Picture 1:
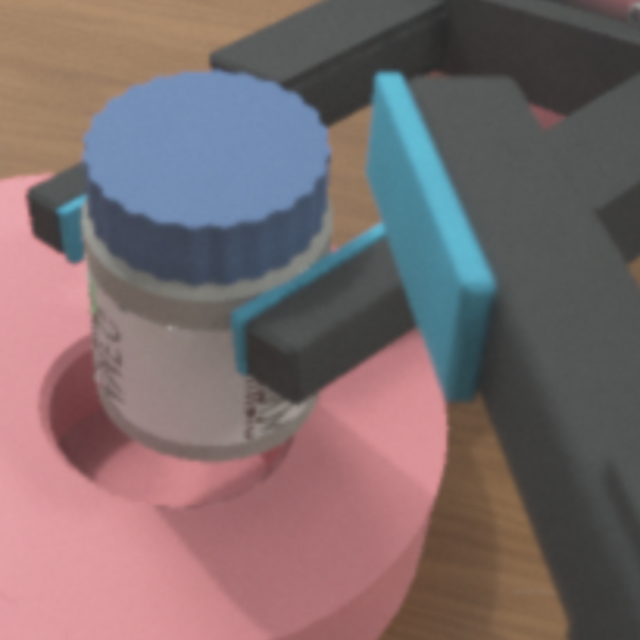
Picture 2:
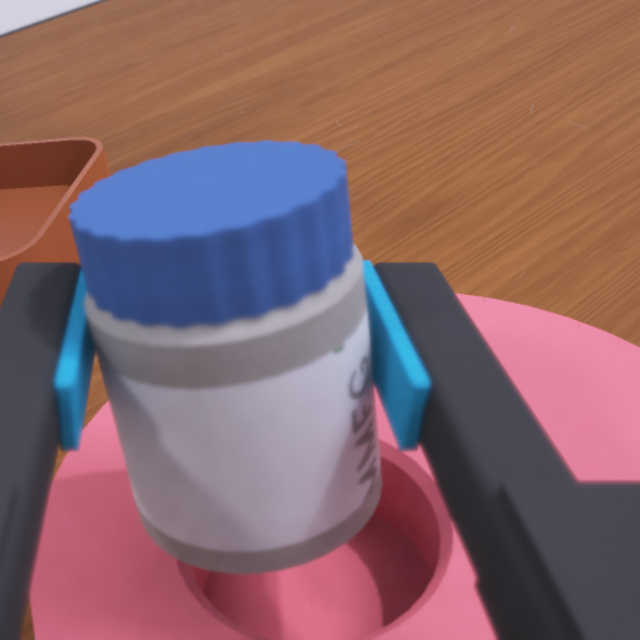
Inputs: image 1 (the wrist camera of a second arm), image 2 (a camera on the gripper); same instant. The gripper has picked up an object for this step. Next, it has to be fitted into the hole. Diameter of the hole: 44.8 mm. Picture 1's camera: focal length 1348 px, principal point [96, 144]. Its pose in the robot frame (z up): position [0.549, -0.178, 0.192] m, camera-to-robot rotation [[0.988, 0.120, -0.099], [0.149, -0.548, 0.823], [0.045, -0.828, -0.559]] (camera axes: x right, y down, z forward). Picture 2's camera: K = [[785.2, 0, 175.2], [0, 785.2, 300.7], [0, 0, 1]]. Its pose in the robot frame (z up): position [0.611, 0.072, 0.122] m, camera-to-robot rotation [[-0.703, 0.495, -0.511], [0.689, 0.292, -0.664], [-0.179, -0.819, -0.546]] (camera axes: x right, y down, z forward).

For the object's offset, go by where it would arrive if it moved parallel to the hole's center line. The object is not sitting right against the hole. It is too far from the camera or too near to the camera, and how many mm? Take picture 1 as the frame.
Too near to the camera, by 4 mm.
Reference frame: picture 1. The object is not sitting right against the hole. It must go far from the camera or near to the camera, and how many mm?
Far from the camera, by 4 mm.
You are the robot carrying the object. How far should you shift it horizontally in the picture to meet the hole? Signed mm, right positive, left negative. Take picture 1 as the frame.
-7 mm
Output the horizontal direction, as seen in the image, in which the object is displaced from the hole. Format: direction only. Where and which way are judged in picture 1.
right
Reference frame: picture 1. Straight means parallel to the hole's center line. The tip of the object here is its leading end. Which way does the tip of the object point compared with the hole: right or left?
Right
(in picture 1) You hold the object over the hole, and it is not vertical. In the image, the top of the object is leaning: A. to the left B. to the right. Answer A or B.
A
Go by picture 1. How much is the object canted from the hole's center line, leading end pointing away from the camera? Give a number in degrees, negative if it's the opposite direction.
5.6
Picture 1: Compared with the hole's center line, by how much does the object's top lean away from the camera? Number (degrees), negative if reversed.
-5.6
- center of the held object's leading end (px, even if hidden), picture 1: [208, 378]
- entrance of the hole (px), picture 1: [166, 406]
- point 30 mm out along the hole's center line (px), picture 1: [179, 283]
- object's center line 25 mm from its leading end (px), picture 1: [207, 279]
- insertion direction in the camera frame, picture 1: [-0.04, 0.83, 0.56]
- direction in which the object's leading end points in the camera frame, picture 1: [0.06, 0.78, 0.63]
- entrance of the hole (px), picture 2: [308, 522]
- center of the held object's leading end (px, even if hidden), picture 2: [258, 491]
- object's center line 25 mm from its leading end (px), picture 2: [236, 364]
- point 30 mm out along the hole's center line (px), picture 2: [291, 395]
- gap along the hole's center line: 12 mm
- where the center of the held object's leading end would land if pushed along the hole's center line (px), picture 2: [266, 537]
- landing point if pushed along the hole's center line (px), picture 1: [202, 425]
